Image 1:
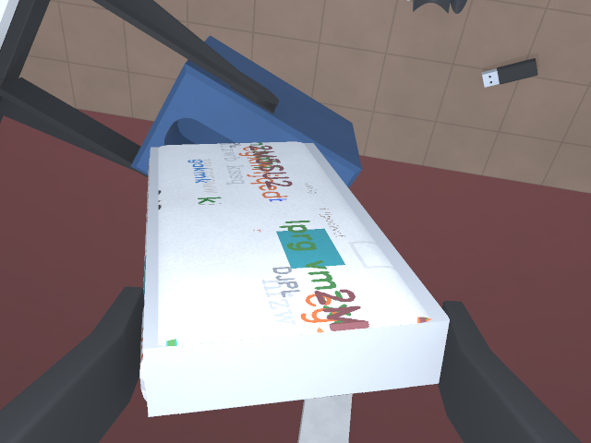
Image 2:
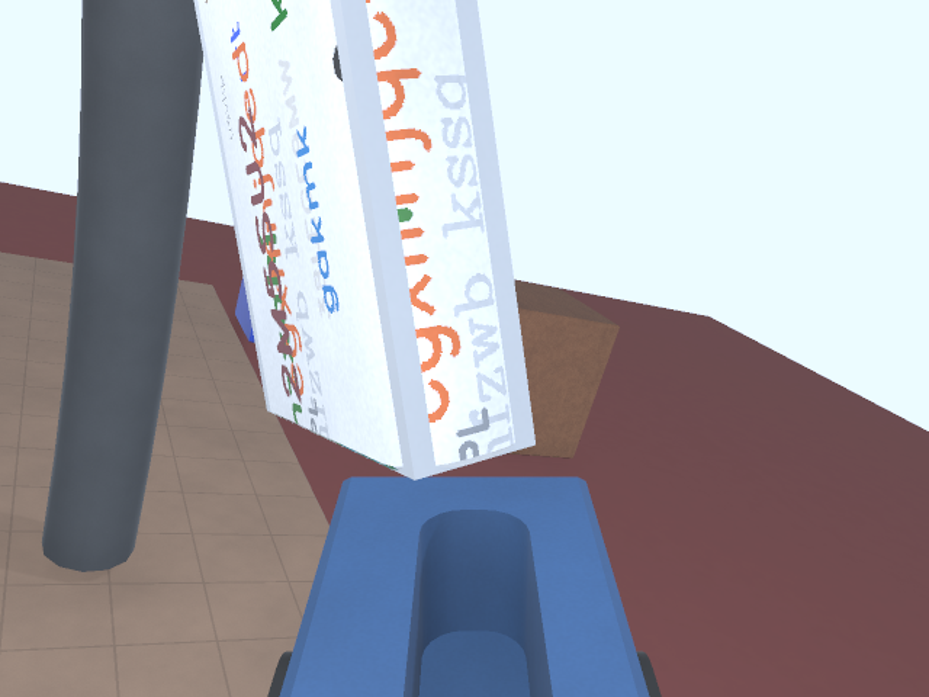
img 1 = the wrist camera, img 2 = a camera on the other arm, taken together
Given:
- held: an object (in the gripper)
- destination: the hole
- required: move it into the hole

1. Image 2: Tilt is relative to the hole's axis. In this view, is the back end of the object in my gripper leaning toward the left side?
Yes
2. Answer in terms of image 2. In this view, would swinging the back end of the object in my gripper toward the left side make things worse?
Yes
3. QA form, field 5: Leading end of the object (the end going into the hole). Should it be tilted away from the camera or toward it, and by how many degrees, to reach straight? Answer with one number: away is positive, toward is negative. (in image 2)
11°
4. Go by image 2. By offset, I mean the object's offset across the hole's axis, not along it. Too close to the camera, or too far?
Too close.
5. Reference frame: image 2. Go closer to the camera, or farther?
Farther.
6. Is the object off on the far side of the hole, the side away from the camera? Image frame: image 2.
No
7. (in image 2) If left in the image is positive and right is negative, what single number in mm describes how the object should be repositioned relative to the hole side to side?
-15.4 mm
